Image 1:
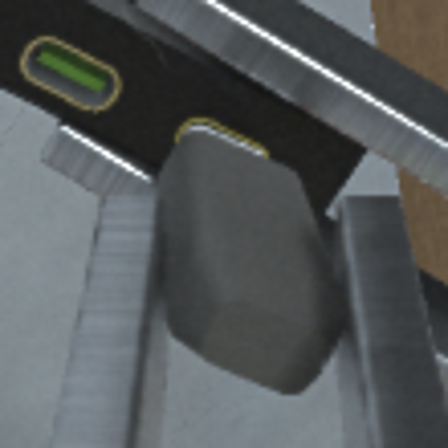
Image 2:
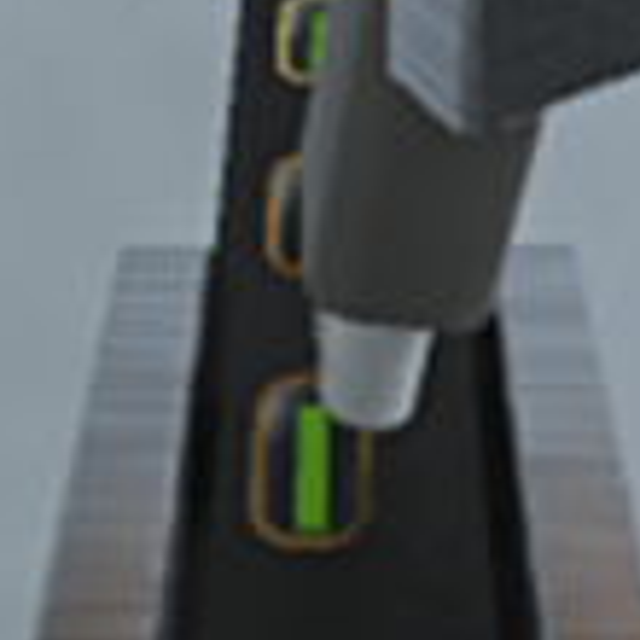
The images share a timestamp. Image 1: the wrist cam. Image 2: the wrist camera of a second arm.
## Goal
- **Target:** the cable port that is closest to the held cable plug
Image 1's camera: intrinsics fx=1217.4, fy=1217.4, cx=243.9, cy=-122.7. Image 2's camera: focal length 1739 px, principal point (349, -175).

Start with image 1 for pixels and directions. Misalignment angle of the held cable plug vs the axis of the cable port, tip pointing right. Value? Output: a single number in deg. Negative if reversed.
-5.6
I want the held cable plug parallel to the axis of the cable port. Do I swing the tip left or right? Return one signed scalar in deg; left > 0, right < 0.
-5.6
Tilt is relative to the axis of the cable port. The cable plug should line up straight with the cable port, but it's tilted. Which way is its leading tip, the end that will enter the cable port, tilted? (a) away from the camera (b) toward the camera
a
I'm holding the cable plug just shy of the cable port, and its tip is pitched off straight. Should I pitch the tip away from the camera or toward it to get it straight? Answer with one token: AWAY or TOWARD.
TOWARD
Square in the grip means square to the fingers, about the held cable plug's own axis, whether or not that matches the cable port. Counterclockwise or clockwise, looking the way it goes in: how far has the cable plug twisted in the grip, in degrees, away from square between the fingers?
clockwise, 27.8 degrees
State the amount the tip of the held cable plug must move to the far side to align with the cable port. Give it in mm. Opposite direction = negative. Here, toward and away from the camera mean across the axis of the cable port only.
3.9
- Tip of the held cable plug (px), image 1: (222, 155)
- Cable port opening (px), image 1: (222, 153)
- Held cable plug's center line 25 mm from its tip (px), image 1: (238, 231)
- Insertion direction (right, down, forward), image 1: [0.00, -0.29, 0.96]
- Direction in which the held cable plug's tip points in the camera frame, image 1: [-0.10, -0.16, 0.98]
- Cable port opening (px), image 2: (311, 457)
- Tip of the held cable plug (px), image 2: (362, 353)
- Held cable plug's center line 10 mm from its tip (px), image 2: (388, 240)
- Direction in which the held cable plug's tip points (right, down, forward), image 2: [-0.17, 0.87, 0.46]
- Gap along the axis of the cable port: 7.5 mm
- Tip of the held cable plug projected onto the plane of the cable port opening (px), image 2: (361, 436)
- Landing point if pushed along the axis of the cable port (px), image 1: (222, 130)
